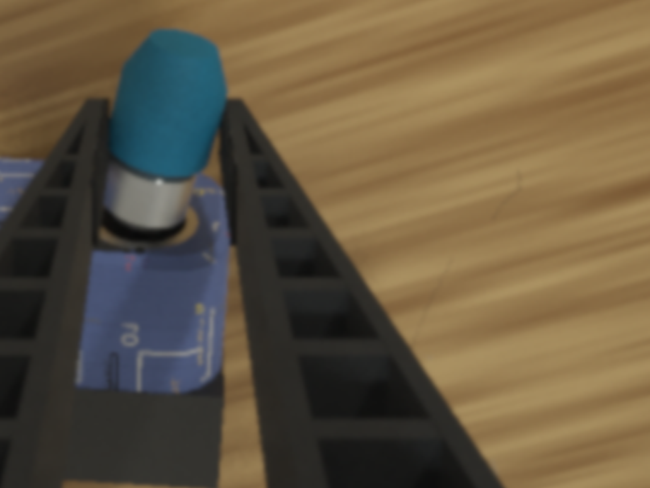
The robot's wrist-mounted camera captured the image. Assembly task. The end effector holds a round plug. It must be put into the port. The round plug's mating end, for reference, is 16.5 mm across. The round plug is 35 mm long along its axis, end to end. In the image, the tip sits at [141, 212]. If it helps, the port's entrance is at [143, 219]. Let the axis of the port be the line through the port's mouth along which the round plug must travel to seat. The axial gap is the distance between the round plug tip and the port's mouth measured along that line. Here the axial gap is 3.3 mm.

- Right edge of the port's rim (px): [186, 220]
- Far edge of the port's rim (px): [144, 197]
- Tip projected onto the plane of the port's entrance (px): [140, 228]
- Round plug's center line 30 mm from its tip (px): [177, 69]
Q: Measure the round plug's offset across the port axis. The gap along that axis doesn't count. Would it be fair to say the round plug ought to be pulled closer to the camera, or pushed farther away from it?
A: pushed
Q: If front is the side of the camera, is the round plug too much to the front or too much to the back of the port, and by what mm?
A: Too much to the front, 3.4 mm.
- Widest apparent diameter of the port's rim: 87 px
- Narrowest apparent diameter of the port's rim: 46 px
